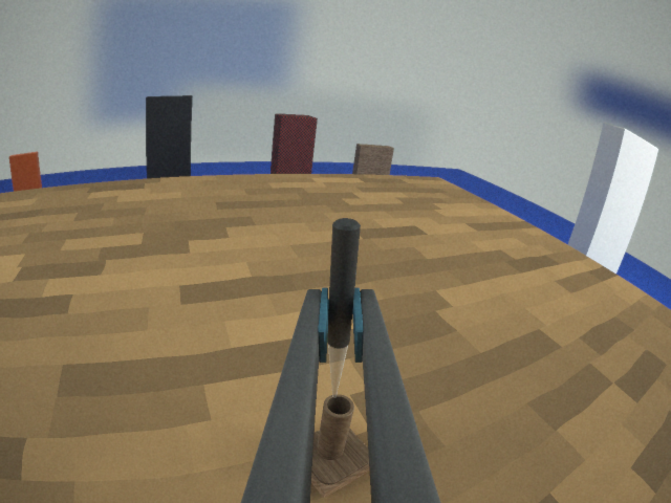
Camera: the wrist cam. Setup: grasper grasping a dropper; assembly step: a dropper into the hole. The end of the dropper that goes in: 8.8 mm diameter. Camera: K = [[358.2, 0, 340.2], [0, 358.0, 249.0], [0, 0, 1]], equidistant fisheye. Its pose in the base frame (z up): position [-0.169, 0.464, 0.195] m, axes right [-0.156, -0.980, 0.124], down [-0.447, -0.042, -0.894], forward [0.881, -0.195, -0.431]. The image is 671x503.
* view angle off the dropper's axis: 40°
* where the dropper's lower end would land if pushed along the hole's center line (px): [332, 405]
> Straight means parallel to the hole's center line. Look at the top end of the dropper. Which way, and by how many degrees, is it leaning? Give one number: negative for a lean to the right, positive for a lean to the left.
+4°
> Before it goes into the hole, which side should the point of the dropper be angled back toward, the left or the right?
It should be angled back toward the left.
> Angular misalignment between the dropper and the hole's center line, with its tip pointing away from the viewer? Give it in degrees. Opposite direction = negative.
1
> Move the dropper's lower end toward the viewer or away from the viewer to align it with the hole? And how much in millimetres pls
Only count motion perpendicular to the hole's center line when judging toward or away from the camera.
away, 0.6 mm
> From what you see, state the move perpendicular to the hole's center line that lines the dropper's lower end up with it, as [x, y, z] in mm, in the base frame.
[-0.3, -3.1, 0.0]
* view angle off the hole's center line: 40°
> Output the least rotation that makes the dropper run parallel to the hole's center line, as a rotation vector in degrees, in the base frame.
[4, 0, 0]
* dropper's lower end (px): [334, 396]
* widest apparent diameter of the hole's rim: 24 px
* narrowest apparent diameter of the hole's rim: 18 px
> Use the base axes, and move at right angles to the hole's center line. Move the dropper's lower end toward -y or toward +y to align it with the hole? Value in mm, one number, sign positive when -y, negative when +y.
3.1
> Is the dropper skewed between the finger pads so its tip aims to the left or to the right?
left
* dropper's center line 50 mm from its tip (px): [340, 317]
